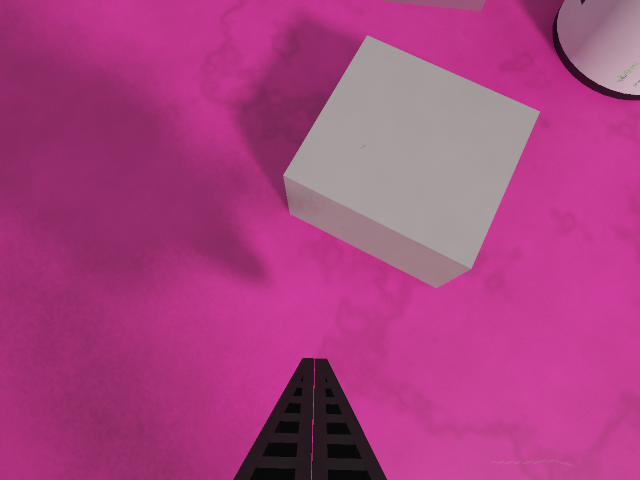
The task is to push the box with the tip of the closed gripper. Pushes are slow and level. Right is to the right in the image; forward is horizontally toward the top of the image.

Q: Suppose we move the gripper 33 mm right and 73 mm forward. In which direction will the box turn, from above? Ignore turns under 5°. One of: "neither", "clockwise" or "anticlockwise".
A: neither

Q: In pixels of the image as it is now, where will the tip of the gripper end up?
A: (398, 176)

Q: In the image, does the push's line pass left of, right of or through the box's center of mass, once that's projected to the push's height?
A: Through it
